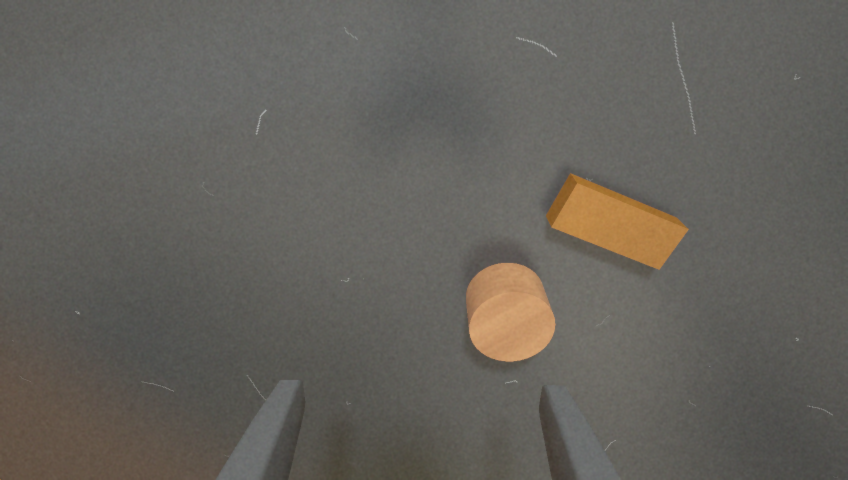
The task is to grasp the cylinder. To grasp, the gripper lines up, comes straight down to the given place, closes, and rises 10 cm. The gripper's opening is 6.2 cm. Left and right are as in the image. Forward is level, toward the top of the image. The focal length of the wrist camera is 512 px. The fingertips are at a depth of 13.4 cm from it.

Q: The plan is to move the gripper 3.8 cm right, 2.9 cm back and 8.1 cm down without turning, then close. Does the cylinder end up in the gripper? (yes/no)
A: yes
